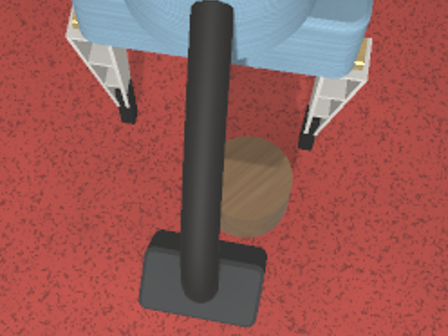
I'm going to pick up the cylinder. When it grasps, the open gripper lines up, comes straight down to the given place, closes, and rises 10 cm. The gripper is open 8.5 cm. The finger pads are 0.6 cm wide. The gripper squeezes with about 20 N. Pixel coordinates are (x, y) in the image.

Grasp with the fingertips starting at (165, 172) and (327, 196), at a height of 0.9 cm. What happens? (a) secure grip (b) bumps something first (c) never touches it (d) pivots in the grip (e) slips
a
